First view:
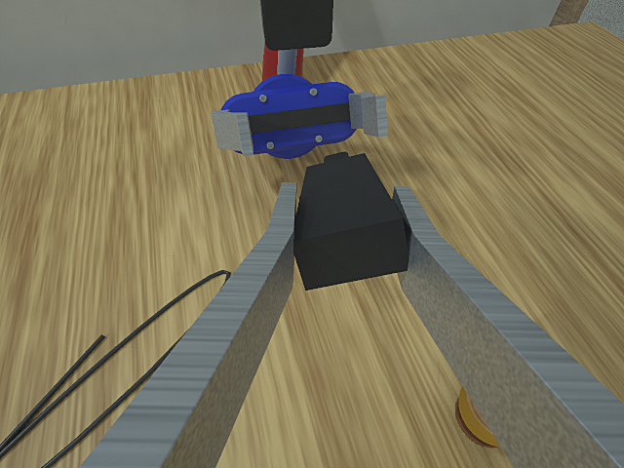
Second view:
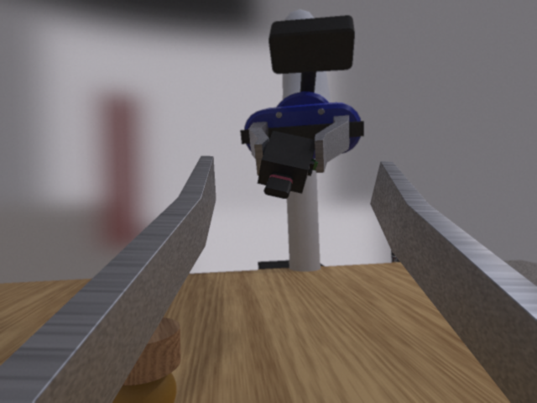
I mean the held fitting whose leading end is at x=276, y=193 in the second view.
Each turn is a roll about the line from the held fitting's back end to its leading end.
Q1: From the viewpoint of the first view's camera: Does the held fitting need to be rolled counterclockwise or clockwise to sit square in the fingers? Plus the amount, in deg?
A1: Clockwise, 16 degrees

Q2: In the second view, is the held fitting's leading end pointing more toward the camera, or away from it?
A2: Toward

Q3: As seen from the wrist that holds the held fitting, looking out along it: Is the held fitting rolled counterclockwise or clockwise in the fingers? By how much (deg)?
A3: Counterclockwise, 16 degrees

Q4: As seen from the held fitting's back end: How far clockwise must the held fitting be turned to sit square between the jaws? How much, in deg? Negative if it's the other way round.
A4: 16

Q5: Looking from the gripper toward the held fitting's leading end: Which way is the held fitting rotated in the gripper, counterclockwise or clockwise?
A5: Counterclockwise
